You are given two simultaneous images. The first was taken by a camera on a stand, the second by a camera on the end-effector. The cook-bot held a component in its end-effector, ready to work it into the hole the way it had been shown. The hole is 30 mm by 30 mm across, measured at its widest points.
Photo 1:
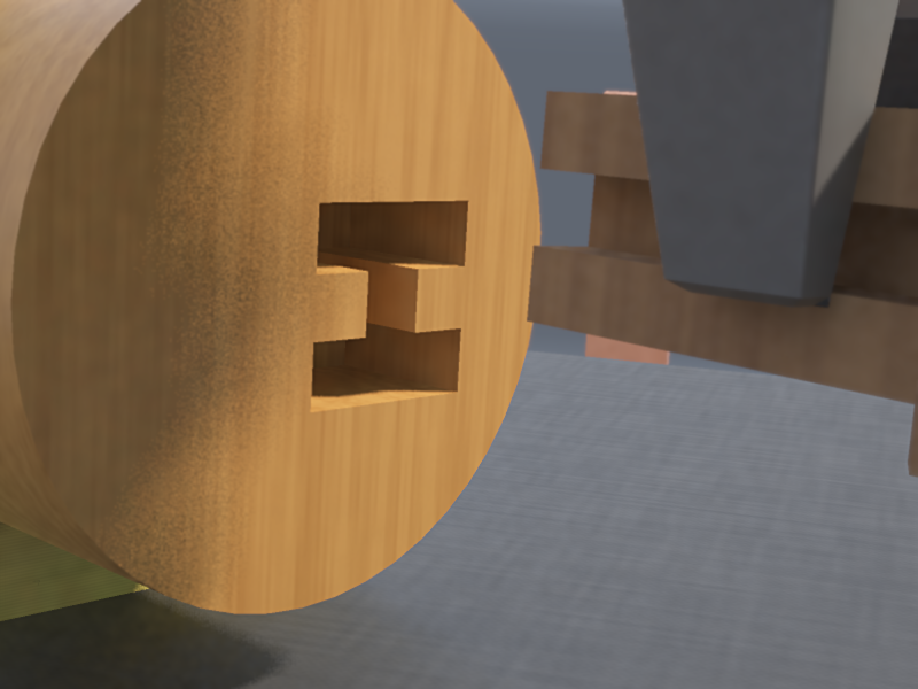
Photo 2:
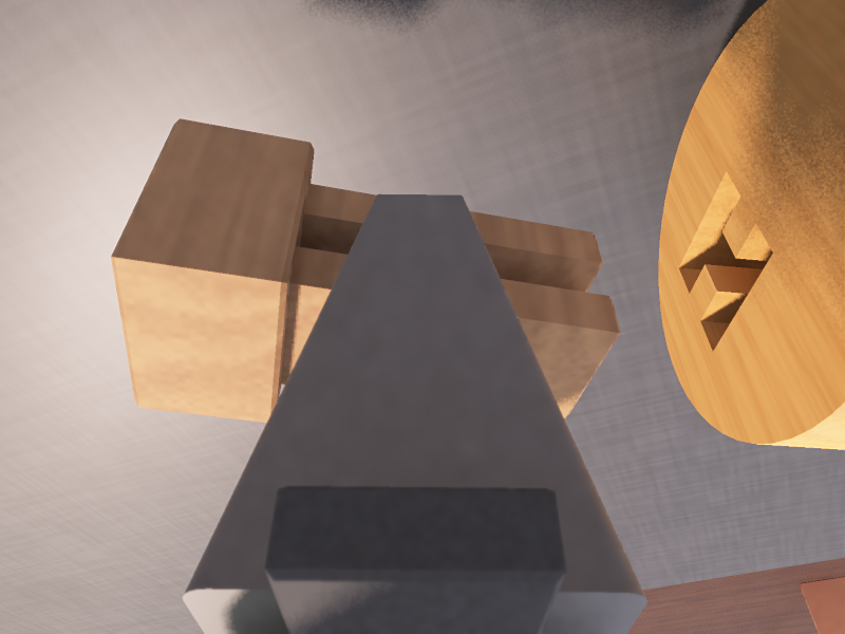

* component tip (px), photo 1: (610, 209)
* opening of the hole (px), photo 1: (392, 302)
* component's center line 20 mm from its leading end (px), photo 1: (723, 224)
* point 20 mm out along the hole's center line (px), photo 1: (490, 321)
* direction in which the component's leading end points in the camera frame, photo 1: [-0.64, -0.16, 0.75]
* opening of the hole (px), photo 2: (719, 261)
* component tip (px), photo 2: (583, 327)
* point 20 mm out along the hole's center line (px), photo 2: (636, 254)
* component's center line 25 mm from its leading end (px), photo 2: (474, 310)
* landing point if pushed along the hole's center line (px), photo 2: (727, 338)
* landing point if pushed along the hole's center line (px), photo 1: (439, 189)
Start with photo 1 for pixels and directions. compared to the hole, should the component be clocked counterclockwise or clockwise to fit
counterclockwise
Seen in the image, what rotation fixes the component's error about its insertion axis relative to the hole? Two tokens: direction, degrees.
anticlockwise 2
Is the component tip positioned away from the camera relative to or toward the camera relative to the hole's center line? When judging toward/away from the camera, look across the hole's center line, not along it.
away
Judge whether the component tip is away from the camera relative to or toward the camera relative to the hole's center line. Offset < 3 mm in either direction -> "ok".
away
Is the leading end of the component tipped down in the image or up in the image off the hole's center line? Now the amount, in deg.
1° up
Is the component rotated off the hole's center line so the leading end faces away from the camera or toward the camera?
away
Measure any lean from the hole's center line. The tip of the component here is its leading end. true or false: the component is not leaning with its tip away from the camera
false
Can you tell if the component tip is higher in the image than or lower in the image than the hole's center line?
higher
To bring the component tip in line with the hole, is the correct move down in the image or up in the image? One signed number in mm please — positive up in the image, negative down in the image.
-18
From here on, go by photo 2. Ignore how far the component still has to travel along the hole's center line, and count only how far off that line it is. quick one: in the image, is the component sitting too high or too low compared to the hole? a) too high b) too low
b
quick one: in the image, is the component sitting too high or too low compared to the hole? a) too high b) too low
b
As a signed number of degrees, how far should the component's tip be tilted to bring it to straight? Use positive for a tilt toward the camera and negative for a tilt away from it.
+4°
